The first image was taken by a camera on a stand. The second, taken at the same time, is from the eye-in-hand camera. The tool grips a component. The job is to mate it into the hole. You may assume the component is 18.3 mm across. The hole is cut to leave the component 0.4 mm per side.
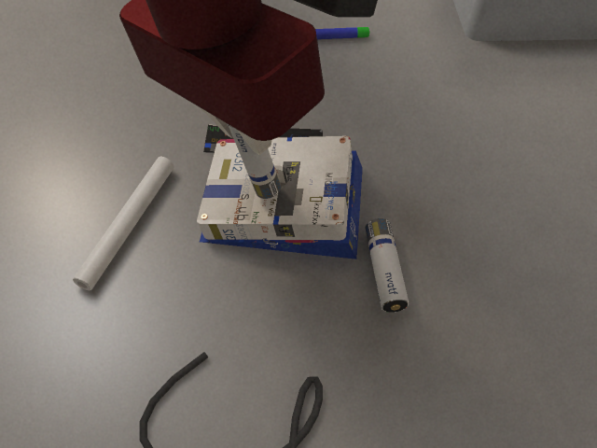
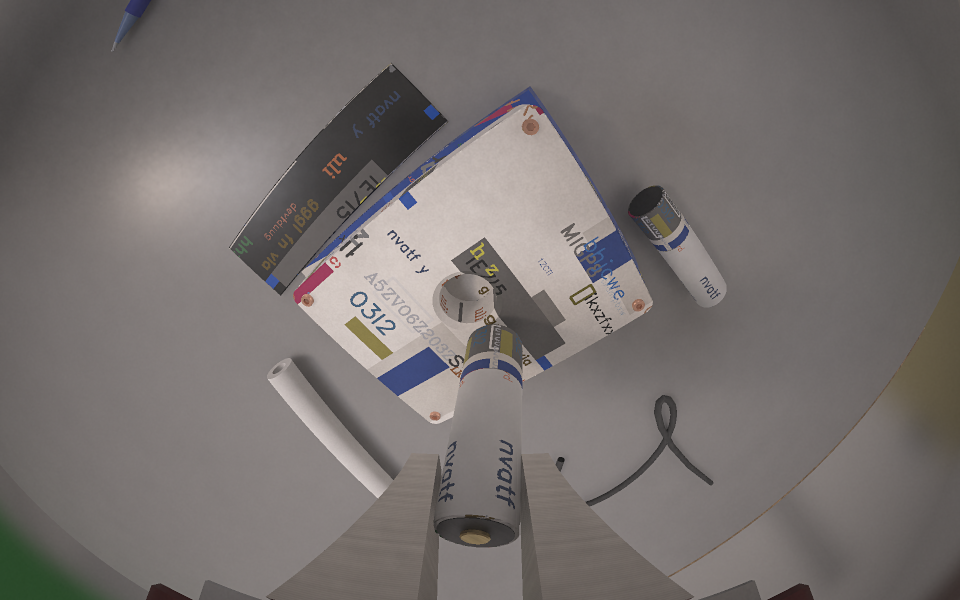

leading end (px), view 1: (268, 189)
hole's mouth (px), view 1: (273, 177)
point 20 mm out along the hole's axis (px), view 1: (268, 158)
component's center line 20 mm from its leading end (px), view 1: (260, 169)
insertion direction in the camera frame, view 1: [0.16, 0.58, 0.80]
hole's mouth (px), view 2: (467, 302)
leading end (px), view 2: (494, 346)
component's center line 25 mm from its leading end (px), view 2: (489, 400)
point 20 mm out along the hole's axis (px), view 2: (465, 339)
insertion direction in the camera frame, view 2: [0.00, -0.51, 0.86]
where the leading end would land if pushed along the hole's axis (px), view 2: (494, 335)
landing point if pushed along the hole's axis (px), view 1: (269, 194)

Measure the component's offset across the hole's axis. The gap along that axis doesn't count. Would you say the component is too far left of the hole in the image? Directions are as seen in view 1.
Yes

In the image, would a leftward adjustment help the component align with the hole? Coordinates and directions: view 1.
No

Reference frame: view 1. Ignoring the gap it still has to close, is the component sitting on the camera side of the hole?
Yes

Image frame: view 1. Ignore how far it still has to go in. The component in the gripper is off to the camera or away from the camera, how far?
To the camera, 14.8 mm.

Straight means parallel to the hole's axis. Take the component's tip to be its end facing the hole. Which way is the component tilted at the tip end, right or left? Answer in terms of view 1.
Right

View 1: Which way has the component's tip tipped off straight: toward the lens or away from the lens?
Toward the lens, by 4°.

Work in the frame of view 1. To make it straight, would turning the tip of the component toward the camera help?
No
